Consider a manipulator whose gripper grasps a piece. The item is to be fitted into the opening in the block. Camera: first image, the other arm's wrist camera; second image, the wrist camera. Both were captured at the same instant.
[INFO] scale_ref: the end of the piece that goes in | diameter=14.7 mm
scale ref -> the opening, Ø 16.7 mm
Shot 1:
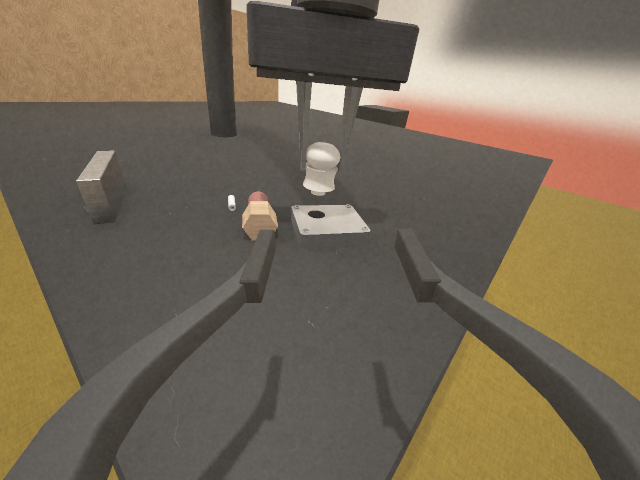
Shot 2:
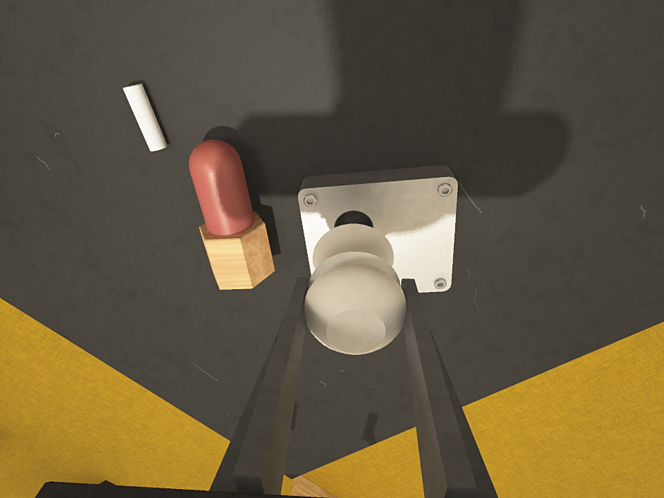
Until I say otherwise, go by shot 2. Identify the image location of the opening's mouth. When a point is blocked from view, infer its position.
[353, 228]
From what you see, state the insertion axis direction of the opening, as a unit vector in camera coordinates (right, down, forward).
[0.06, -0.52, 0.85]
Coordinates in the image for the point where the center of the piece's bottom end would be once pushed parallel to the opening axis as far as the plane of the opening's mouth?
[353, 223]
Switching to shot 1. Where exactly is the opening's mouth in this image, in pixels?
[316, 214]
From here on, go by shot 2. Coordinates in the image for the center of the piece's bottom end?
[352, 249]
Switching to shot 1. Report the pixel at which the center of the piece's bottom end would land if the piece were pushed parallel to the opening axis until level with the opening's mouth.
[316, 213]
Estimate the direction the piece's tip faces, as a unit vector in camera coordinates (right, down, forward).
[-0.13, 0.84, 0.52]
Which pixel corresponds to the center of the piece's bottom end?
[317, 192]
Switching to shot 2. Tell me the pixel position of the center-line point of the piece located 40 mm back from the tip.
[355, 316]
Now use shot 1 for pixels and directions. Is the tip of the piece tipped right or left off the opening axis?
left
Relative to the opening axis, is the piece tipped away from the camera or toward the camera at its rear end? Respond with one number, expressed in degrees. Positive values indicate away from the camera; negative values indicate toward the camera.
0
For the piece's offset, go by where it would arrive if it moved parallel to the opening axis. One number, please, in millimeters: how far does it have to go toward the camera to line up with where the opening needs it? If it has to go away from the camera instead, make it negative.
+2 mm
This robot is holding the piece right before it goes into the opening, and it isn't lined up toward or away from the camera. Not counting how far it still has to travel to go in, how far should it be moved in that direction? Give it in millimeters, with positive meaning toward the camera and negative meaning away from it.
+2 mm
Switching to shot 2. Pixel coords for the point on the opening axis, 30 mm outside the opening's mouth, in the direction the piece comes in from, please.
[352, 264]
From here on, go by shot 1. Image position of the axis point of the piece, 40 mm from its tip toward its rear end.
[323, 152]
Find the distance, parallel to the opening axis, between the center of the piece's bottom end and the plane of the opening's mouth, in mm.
23 mm
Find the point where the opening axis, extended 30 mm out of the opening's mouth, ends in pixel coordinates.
[319, 186]
